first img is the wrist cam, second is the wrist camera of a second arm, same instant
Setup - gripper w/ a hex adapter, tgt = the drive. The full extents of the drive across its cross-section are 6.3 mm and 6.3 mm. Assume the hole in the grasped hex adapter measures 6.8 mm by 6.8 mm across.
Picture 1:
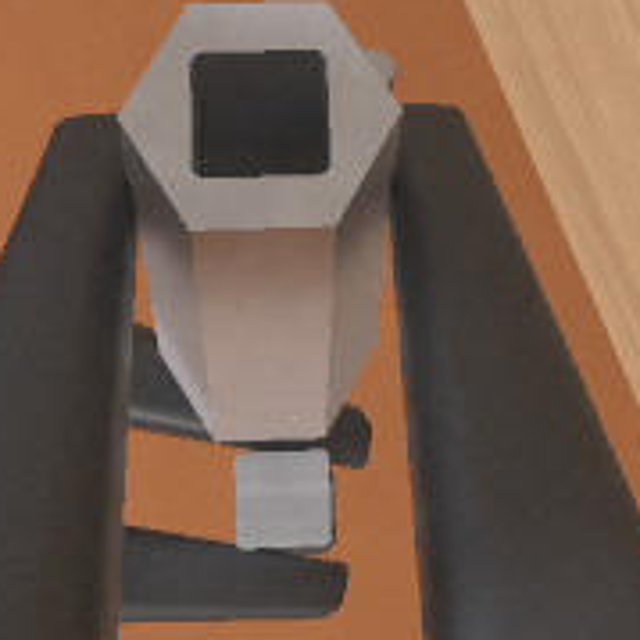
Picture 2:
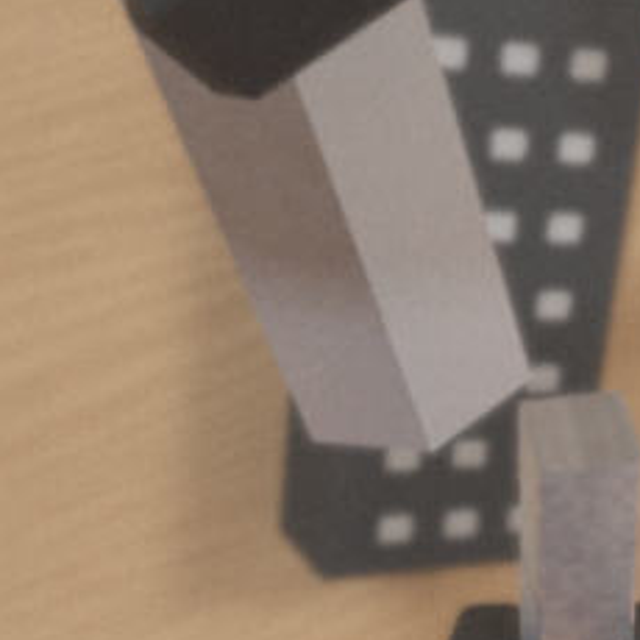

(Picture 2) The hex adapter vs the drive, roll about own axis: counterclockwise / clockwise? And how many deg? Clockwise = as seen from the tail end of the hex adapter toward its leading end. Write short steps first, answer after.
Across its leading end, its midline runs from (307, 403) to (521, 342)
Matched to the drive, that would run from (307, 403) to (521, 342)
So it's rolled about 0°
Answer: 0°

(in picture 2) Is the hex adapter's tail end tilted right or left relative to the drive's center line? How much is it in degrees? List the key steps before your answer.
Leading end at (415, 373)
10 mm back along its center line: (361, 224)
If it were straight, that would be at (404, 217)
The difference has a component of 43.6 px left
At about 20.15 px/mm, that's 43.6 / 20.15 = 2.2 mm
Its tail end leans asin(2.2 / 10) = 13° that way, so its leading end points right
Answer: 13° left

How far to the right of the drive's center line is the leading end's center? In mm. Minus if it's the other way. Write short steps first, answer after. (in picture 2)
Leading end at (415, 373), drive at (580, 430)
Gap along the axis ≈ 6.1 mm
Pushed straight on, it lands at (420, 456)
Its miss has a component of 160.9 px left
Scale that way ≈ 17.36 px/mm
Offset = 160.9 / 17.36 = 9.3 mm
Answer: -9.3

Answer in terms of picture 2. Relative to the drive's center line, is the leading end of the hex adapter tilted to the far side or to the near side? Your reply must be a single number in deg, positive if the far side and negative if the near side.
+1

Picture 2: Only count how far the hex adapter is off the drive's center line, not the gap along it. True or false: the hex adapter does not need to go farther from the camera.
False

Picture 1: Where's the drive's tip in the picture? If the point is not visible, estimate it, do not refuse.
(283, 499)

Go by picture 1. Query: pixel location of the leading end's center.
(267, 351)

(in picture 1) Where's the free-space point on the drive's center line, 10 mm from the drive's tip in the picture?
(281, 496)

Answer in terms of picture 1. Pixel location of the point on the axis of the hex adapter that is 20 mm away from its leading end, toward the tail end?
(264, 246)

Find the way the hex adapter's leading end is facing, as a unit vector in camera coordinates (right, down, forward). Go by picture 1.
[-0.05, 0.40, 0.91]

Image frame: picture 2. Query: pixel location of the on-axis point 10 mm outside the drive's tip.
(584, 290)

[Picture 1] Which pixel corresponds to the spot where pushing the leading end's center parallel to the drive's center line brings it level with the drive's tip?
(269, 358)

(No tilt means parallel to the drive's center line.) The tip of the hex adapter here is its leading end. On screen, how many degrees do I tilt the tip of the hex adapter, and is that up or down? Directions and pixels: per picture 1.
13°, up
